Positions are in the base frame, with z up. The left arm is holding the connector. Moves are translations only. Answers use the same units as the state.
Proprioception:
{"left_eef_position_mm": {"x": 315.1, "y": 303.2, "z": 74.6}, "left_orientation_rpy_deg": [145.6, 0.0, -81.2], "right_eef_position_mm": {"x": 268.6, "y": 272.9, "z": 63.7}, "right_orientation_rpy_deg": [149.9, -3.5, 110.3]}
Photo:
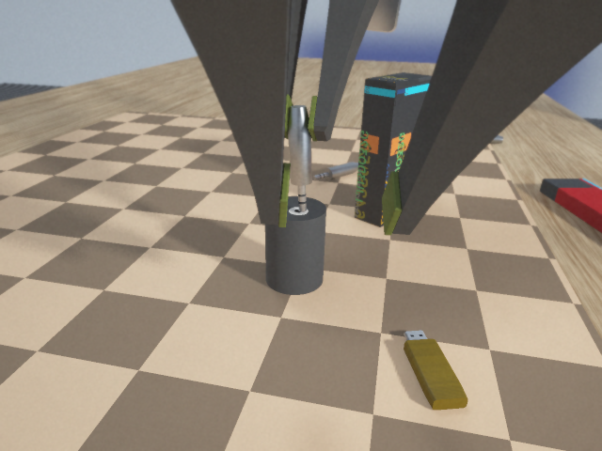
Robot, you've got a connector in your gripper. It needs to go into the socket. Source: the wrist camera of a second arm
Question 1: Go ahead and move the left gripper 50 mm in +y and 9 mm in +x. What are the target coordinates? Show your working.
Now at {"x": 315.1, "y": 303.2, "z": 74.6}
Move by {"x": 9.0, "y": 50.0, "z": 0.0}
x: 315.1 + 9.0 = 324.1
y: 303.2 + 50.0 = 353.2
z: 74.6 + 0.0 = 74.6
=> {"x": 324.1, "y": 353.2, "z": 74.6}

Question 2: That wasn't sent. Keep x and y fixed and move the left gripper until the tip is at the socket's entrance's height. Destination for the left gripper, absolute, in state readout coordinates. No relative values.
{"x": 315.1, "y": 303.2, "z": 73.7}
